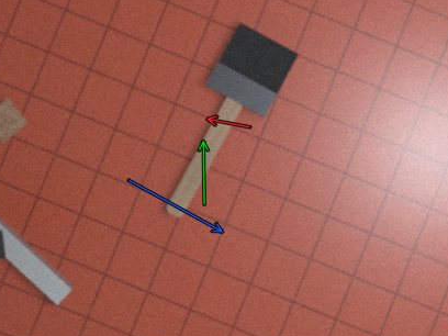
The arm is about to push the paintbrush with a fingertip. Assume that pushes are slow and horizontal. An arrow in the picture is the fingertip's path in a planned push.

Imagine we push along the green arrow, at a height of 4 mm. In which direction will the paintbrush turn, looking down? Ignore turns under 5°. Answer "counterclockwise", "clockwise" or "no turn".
clockwise
